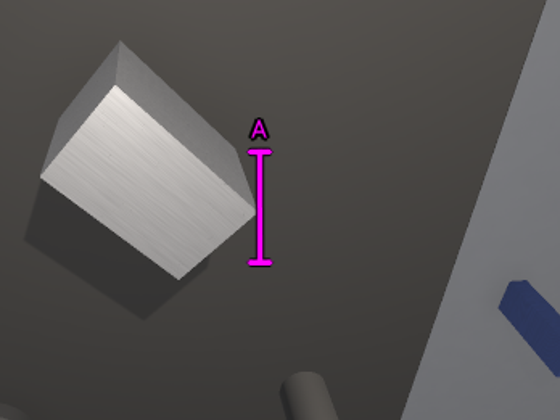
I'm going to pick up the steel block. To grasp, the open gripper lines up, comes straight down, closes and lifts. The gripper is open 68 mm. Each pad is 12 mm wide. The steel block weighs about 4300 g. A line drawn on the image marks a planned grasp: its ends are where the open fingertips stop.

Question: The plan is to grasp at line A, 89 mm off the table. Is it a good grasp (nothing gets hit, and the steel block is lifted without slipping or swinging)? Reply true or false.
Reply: false
